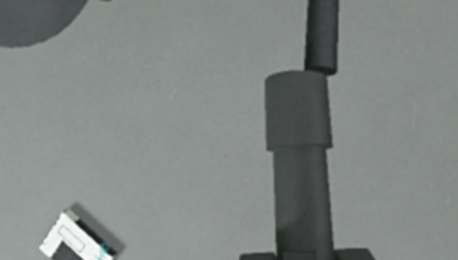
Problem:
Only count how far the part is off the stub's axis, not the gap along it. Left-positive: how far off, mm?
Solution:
5.7 mm

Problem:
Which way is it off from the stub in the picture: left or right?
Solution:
Left

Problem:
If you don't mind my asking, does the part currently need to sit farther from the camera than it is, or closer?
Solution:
farther

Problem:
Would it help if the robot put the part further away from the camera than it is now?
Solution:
Yes

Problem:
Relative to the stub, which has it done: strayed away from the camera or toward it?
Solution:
toward

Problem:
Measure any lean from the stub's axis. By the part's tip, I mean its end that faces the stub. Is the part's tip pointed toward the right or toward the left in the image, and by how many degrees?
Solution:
Toward the left, 7°

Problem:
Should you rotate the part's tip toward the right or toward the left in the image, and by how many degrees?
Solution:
Toward the right, 7°

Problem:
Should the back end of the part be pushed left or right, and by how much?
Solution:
Left, 7°
